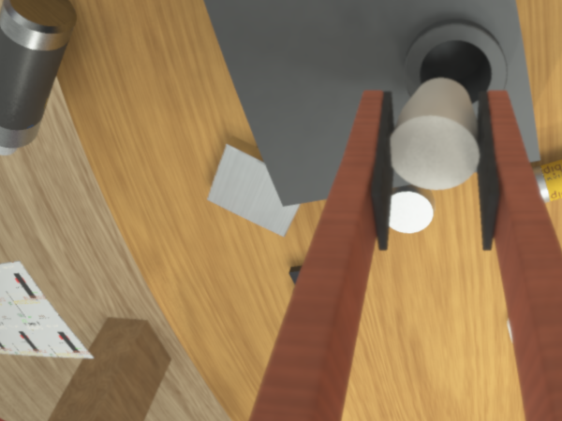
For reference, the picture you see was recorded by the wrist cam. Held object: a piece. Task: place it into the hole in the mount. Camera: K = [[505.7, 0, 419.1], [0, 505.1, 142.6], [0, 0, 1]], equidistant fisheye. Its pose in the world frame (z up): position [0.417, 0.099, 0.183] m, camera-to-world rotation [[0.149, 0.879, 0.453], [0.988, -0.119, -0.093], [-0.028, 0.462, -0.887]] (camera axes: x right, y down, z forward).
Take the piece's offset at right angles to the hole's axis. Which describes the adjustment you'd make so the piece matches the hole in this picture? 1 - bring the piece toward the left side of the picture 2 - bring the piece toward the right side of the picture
2
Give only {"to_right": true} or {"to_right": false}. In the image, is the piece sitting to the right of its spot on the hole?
{"to_right": false}
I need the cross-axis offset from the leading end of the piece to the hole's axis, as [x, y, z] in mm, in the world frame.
[-4.6, 4.6, 0.0]
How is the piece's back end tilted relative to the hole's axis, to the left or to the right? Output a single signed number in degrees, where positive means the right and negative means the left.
-6
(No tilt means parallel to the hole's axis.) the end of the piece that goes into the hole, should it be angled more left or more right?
left
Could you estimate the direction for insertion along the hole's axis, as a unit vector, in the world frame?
[0.00, 0.00, -1.00]
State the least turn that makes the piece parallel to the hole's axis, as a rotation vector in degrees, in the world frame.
[-7, -7, 0]
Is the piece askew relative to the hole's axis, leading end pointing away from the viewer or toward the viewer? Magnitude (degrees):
toward, 7°
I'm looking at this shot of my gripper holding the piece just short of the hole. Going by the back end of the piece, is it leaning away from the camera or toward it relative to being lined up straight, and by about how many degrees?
Away from the camera, 7°
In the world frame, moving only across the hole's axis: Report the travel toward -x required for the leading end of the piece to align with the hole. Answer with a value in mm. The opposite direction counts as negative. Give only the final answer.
4.6
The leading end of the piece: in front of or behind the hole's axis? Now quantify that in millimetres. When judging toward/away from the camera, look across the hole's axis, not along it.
behind, 4.8 mm
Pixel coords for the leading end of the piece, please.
[442, 102]
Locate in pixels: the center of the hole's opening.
[455, 74]
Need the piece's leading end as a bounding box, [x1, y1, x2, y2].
[414, 78, 470, 126]
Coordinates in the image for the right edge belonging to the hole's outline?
[491, 72]
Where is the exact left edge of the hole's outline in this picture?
[419, 77]
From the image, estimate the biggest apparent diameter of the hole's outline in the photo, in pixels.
72 px
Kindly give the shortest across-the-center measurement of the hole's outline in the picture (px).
67 px
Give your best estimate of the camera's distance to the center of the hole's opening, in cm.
14.3 cm
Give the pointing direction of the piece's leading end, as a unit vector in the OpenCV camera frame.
[0.13, -0.57, 0.81]
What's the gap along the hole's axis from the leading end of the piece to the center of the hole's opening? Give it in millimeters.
8.2 mm
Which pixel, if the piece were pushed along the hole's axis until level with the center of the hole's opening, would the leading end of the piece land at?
[441, 91]
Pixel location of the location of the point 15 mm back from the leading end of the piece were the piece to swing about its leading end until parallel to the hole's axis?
[442, 126]
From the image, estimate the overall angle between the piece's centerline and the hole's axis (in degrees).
10°
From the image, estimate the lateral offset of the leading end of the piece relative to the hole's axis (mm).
6.5 mm
